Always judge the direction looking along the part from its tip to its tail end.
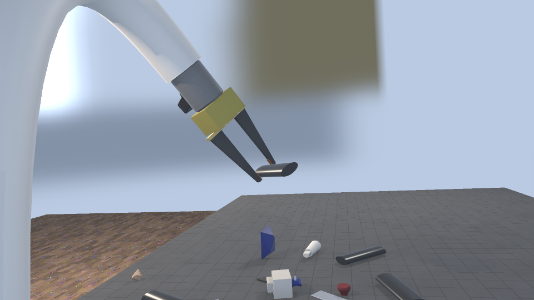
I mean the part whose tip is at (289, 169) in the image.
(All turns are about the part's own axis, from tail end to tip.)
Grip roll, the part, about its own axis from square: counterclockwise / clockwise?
Clockwise
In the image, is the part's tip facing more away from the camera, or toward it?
Toward
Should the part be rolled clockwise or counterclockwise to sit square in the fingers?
Counterclockwise
